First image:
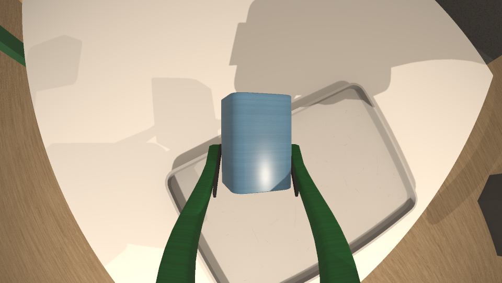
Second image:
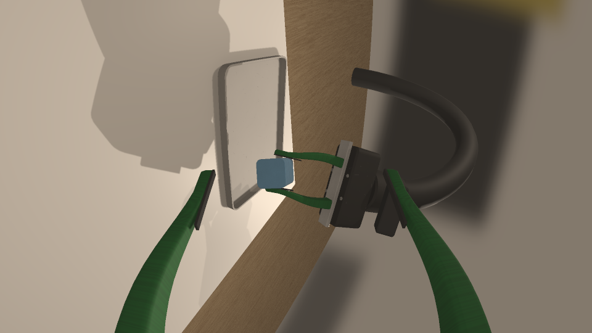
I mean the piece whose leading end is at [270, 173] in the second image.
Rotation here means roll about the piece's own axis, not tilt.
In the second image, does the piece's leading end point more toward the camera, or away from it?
toward
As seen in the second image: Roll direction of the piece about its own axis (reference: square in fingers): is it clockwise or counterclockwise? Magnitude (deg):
counterclockwise, 18°
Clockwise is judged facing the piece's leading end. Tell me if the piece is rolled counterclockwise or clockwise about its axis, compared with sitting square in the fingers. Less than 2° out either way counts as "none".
counterclockwise
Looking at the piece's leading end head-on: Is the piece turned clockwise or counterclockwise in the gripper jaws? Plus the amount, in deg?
counterclockwise, 18°
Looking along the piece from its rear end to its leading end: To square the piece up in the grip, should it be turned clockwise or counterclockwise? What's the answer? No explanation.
counterclockwise
